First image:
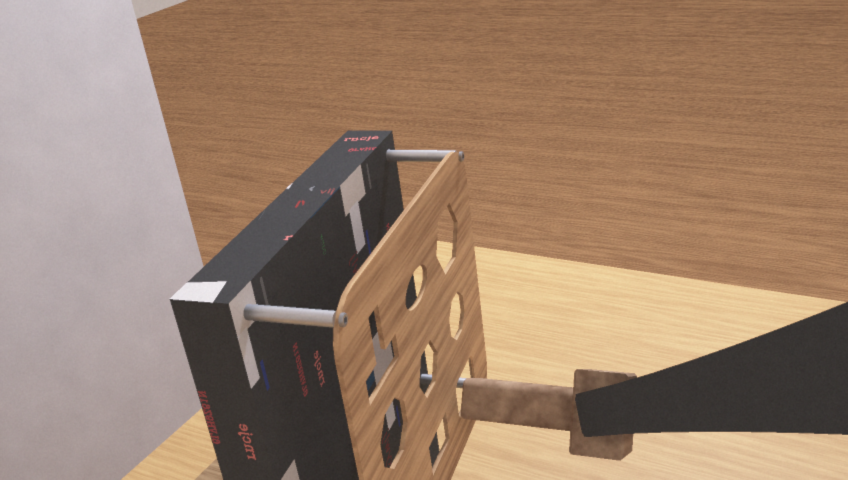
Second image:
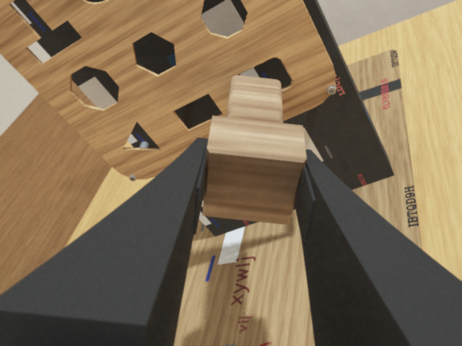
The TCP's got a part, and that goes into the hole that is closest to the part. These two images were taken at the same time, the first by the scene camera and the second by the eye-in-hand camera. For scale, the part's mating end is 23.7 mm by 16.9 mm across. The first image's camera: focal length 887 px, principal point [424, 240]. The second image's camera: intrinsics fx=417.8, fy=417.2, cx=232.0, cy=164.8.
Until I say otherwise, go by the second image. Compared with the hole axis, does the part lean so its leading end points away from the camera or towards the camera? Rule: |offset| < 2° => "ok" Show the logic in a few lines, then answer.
If it were straight, the part would be seen about 31° from end-on
It's seen about 31° from end-on
Its rear end leans 31 - 31 = 0°
=> ok
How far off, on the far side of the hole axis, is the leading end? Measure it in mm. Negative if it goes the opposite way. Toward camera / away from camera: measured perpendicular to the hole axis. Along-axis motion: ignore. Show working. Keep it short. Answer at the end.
The second image: leading end at [254, 92], hole at [263, 81]
The first image: leading end at [469, 397], hole at [465, 386]
Let g be the gap along the axis, d the offset away from the second image's camera, and s the offset to the right in the second image
s ≈ -4.1 mm
In the second image it looks 4.9 mm out along the axis: 0.49 g + 0.87 d + 0.02 s = 4.9
In the first image it looks 1.8 mm out along the axis: 0.96 g + 0.04 d + 0.28 s = 1.8
Solving: g = 2.9 mm, d = 4.1 mm
=> 4.1
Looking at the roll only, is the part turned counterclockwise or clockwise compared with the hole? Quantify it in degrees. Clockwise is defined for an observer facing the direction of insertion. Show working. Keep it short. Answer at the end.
Across its leading end, its midline runs from [231, 89] to [277, 94]
Matched to the hole, that would run from [234, 101] to [275, 82]
So it's rolled about 36° clockwise
=> clockwise, 36°
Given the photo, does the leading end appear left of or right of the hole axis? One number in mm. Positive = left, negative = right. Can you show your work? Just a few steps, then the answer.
Leading end at [254, 92], hole at [263, 81]
Gap along the axis ≈ 2.9 mm
Pushed straight in, it lands at [254, 89]
Its miss has a component of 8.6 px left
Scale that way ≈ 2.09 px/mm
Offset = 8.6 / 2.09 = 4.1 mm
=> 4.1
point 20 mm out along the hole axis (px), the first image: [510, 390]
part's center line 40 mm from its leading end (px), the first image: [561, 407]
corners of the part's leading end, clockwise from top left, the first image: [463, 380], [477, 379], [474, 414], [460, 416]
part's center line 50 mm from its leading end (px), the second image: [252, 158]
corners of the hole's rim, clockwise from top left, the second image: [232, 78], [278, 55], [294, 84], [250, 105]
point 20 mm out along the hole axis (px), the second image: [263, 104]
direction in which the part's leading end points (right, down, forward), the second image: [0.06, -0.65, 0.76]
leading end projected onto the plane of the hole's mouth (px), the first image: [462, 396]
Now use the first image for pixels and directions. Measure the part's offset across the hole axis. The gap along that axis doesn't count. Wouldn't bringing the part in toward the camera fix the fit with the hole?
No
